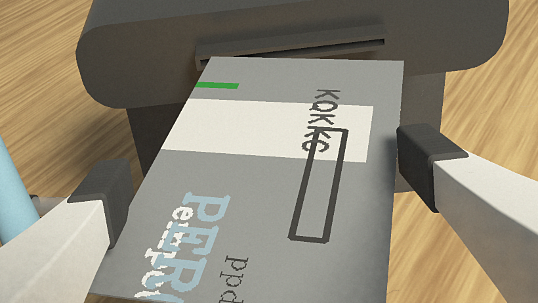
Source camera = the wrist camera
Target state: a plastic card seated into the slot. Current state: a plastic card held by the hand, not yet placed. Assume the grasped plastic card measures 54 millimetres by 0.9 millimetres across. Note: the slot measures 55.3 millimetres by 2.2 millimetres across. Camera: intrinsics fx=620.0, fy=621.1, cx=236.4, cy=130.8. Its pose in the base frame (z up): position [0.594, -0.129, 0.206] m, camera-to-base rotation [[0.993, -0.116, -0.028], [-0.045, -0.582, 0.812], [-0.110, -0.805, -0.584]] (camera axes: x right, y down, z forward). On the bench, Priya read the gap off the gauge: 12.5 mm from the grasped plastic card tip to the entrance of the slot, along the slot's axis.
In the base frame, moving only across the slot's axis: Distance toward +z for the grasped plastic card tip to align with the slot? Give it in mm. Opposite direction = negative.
-4.3
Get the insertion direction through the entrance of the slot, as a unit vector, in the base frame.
[0.01, 1.00, 0.00]
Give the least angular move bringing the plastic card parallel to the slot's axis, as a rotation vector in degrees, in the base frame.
[0, 0, 16]
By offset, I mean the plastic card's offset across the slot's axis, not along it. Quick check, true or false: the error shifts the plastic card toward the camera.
True
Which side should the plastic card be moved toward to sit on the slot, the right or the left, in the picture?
left
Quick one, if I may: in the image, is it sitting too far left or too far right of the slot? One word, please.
right
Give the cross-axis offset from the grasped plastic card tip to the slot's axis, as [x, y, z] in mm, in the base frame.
[-2.2, 0.0, -4.3]
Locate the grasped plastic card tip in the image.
(303, 59)
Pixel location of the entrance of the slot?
(292, 52)
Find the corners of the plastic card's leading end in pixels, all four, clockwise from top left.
(216, 56), (398, 60), (398, 63), (216, 58)
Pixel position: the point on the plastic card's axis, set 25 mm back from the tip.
(287, 110)
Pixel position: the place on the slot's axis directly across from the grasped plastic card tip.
(296, 73)
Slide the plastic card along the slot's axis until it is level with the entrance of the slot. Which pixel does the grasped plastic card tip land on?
(298, 38)
